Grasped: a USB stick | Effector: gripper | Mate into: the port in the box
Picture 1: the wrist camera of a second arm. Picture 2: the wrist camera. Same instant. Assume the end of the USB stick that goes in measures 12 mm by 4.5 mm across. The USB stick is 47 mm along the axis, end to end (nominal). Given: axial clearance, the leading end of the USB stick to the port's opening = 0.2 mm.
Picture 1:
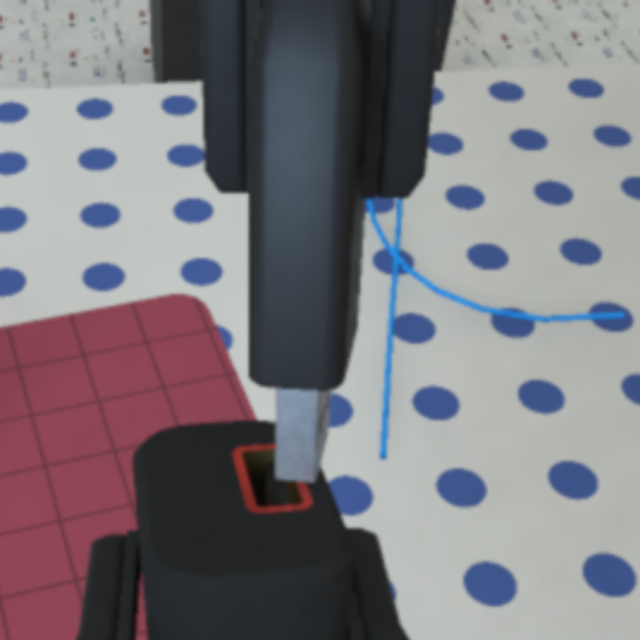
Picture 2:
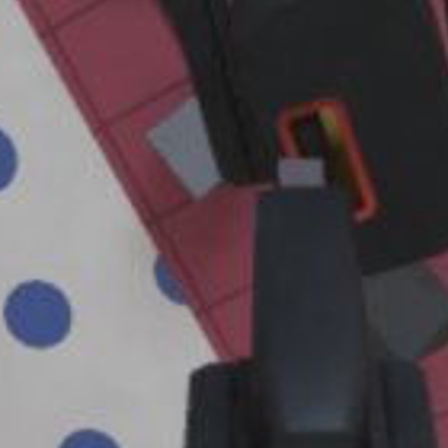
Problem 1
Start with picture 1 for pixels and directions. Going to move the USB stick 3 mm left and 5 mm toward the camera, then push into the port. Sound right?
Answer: No. Turn the USB stick 18° counterclockwise, as seen from its back end. Then make that move, and guide it straight in.
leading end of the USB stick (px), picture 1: (302, 456)
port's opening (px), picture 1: (270, 476)
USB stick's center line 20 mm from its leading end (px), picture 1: (308, 280)
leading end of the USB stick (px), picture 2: (300, 208)
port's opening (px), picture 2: (327, 165)
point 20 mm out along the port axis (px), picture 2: (335, 262)
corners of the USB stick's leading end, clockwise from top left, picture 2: (278, 157), (322, 157), (321, 257), (280, 257)
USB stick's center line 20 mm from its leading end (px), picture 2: (305, 309)
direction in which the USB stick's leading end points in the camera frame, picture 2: [0.00, -0.60, 0.80]
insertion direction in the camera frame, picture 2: [0.00, -0.60, 0.80]
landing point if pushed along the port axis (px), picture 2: (300, 208)
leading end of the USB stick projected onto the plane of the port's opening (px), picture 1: (302, 457)
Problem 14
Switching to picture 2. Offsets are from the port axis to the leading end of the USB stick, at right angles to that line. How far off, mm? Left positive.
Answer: 3 mm
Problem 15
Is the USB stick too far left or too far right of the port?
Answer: left
